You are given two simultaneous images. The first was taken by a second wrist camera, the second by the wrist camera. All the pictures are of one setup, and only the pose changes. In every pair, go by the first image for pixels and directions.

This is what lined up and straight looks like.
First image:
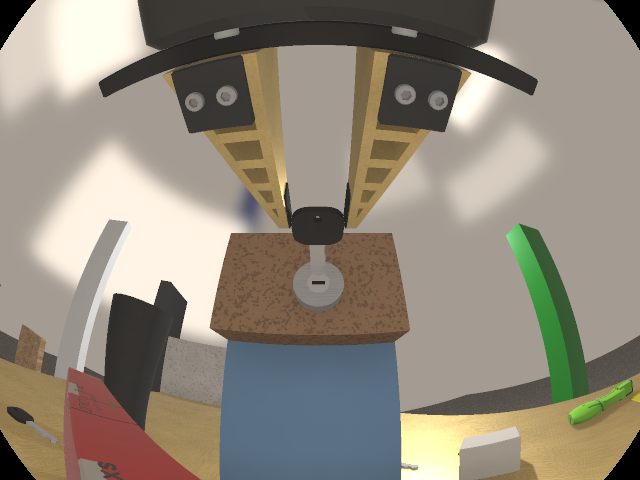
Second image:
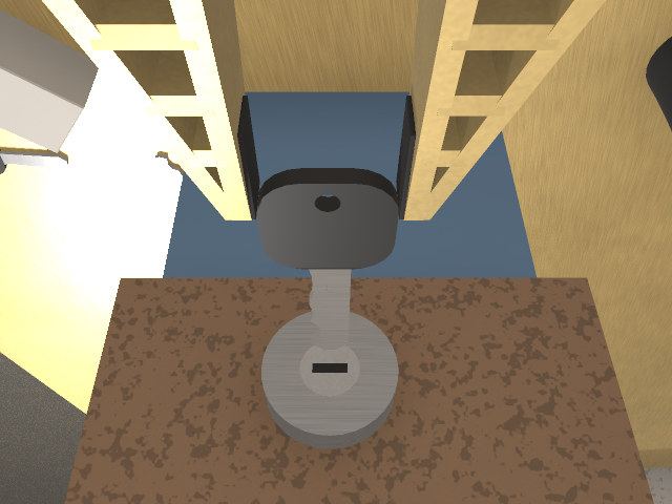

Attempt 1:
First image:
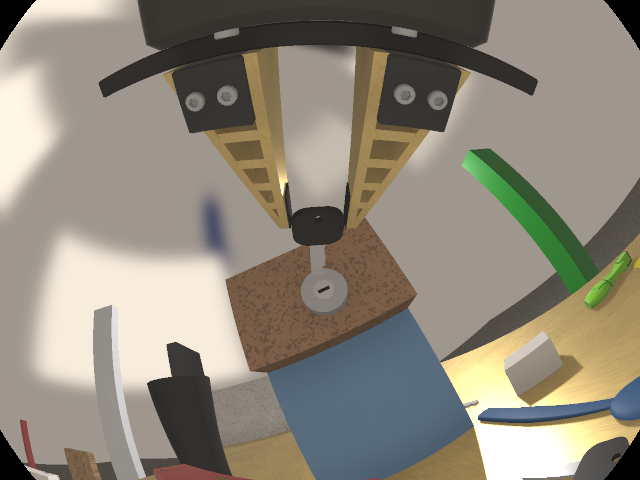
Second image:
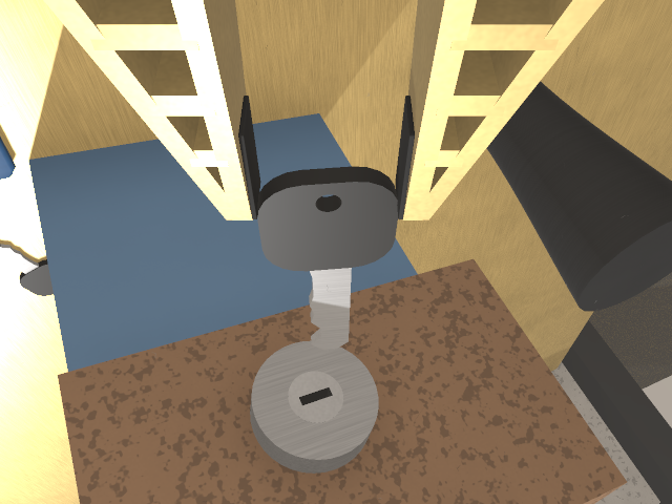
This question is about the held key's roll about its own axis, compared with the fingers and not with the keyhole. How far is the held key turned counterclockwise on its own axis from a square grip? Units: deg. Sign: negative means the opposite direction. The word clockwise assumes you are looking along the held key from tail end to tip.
5
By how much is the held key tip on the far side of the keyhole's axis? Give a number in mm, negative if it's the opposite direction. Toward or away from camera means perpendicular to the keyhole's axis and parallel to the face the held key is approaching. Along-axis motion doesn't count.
0.0
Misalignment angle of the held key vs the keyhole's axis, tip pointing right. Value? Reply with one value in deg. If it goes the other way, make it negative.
-9
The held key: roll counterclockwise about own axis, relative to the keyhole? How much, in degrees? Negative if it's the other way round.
-18
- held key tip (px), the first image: (318, 274)
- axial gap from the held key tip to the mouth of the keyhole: 25.1 mm
